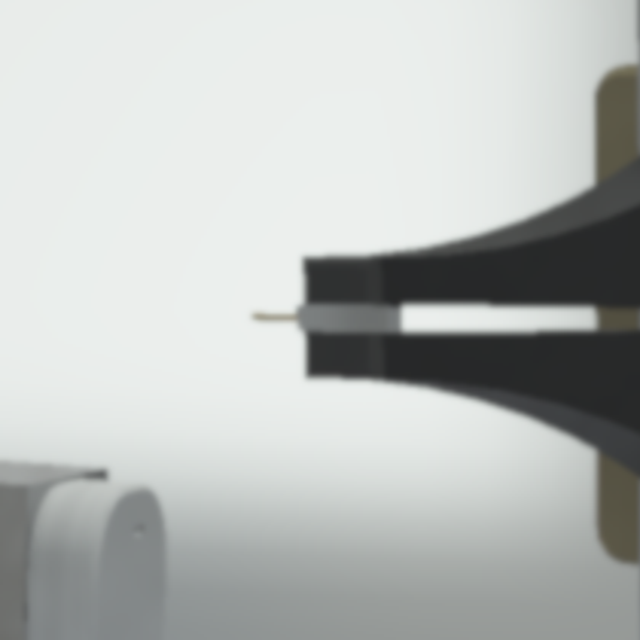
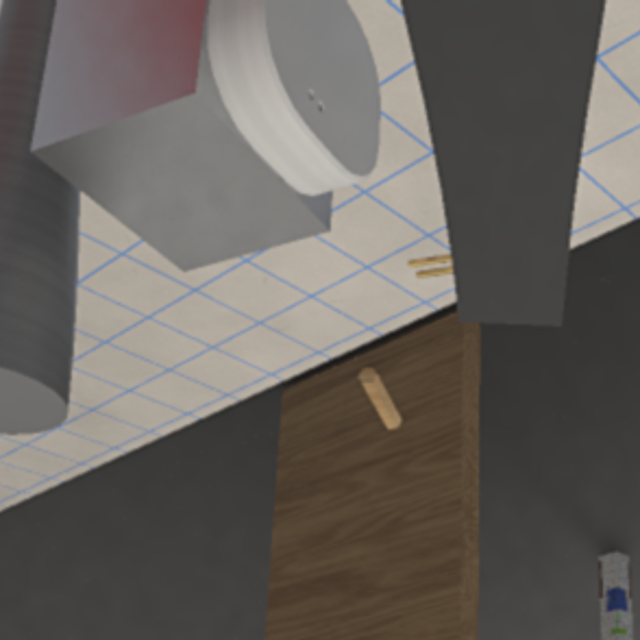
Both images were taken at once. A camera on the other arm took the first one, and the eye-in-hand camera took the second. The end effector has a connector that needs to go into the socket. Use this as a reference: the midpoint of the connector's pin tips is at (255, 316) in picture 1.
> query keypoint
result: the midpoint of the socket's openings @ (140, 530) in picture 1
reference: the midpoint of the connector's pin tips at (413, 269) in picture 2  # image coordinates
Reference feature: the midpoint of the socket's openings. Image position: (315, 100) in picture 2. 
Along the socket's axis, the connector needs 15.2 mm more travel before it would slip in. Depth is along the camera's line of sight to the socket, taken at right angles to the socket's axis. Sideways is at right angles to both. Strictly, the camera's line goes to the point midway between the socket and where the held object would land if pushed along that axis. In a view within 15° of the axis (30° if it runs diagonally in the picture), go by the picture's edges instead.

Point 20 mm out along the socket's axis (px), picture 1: (286, 541)
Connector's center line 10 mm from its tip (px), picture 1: (328, 318)
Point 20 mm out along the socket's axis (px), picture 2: (443, 58)
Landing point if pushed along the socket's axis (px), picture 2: (311, 295)
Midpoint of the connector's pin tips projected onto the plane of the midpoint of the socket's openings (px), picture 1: (141, 308)
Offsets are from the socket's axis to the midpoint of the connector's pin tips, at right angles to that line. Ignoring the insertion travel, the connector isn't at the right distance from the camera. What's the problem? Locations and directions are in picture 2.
It's too close to the camera.
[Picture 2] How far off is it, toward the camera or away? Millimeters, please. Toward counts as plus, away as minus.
+18.9 mm
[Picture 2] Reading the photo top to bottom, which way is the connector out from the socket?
Toward the bottom
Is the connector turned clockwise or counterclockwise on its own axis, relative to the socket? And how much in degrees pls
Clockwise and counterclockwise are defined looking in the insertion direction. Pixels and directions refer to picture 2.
Can't tell exactly from this view: probably between 28° clockwise and 8° counterclockwise. I'd look again from closer, or from another side.
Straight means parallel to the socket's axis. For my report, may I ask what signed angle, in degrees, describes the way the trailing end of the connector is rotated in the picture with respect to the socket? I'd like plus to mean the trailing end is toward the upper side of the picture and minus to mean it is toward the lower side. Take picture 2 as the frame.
-5°
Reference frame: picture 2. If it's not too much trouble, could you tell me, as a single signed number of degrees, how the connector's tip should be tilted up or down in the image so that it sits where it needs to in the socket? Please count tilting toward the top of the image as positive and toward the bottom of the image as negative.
-5°
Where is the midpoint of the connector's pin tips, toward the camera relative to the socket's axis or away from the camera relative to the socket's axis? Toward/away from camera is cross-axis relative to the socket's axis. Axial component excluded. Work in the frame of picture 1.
Toward
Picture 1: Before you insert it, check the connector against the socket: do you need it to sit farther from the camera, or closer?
Farther
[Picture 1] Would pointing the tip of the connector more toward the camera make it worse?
No
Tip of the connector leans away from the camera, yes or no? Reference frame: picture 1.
Yes
